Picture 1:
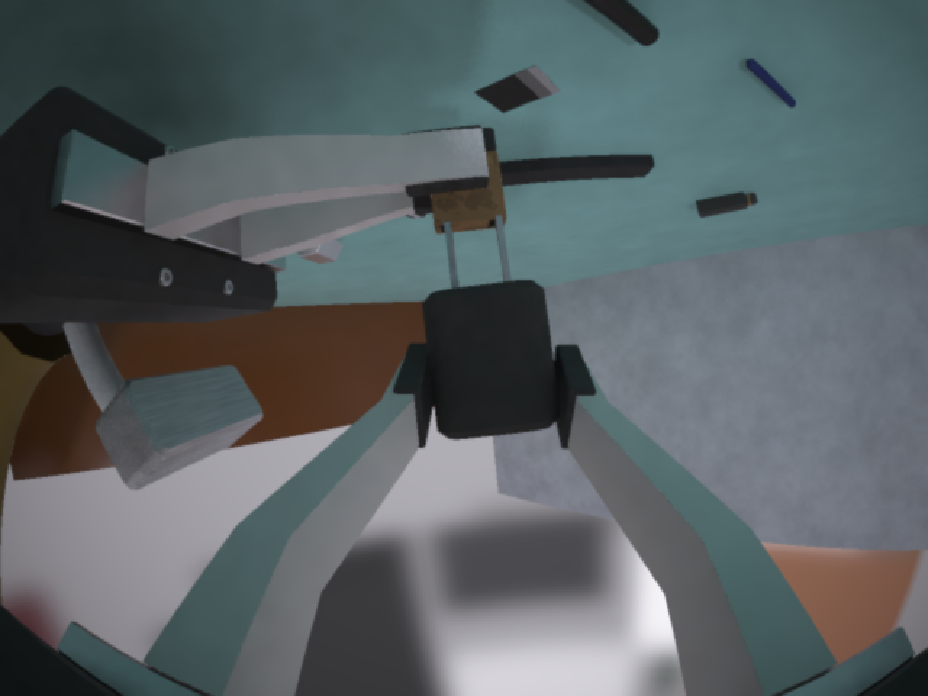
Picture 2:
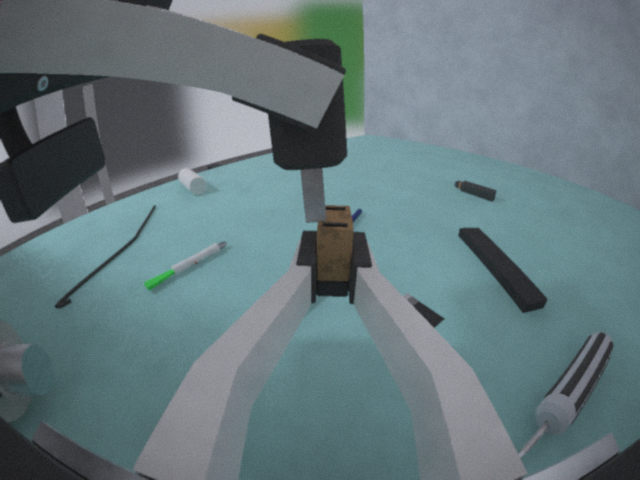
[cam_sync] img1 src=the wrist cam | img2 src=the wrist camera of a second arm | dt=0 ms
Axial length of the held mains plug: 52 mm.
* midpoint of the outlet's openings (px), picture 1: [470, 225]
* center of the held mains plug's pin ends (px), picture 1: [473, 221]
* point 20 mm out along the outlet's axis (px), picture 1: [478, 299]
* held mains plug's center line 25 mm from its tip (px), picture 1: [485, 319]
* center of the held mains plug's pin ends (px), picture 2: [316, 213]
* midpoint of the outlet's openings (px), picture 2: [335, 216]
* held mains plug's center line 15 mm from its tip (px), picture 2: [312, 168]
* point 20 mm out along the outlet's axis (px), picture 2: [337, 155]
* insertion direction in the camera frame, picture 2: [-0.01, 0.87, 0.50]
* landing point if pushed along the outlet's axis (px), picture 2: [316, 214]
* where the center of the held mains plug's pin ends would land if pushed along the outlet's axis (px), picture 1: [472, 219]

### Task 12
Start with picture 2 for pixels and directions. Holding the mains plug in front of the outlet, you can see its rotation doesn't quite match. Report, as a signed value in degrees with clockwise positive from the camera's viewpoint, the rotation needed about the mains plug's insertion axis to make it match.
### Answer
+3 degrees

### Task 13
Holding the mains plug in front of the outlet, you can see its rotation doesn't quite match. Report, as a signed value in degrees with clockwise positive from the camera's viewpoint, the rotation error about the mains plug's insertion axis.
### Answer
-3 degrees

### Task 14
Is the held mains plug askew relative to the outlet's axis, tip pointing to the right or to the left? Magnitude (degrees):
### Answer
5° right

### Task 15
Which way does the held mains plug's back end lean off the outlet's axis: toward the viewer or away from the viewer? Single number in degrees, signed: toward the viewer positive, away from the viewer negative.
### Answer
-1

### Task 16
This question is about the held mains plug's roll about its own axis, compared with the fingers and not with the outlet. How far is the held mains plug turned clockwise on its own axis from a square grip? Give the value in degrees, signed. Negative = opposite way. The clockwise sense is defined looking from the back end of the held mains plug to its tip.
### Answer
-1

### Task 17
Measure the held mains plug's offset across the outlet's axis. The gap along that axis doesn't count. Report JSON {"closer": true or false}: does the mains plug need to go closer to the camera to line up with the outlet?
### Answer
{"closer": true}

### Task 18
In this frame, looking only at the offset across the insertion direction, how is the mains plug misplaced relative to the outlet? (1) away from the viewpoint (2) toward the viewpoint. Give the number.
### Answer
1
